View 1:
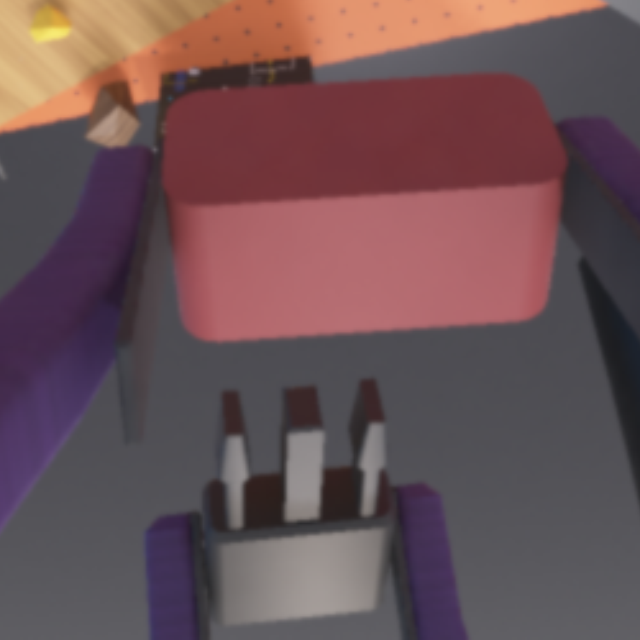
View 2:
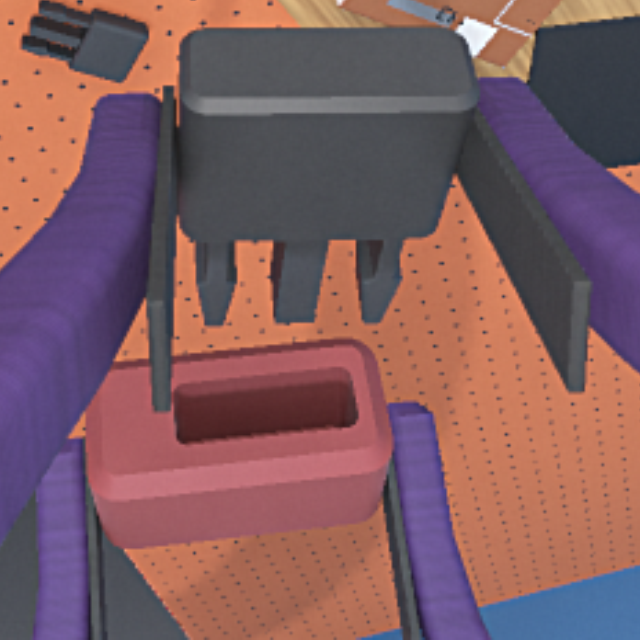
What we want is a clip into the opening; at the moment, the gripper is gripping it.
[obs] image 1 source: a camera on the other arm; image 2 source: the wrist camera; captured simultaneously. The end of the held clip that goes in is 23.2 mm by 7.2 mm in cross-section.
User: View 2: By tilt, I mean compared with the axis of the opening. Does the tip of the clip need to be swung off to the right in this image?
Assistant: Yes.
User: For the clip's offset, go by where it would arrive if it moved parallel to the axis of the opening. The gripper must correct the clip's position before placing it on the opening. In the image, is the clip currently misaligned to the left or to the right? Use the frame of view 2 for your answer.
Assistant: To the right
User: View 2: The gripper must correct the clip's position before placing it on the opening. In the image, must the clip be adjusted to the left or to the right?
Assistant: To the left
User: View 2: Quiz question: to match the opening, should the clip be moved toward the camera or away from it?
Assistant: Toward it
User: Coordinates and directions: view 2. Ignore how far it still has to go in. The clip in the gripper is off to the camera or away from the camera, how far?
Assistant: Away from the camera, 3 mm.
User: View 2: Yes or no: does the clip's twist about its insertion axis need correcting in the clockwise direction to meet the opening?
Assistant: No
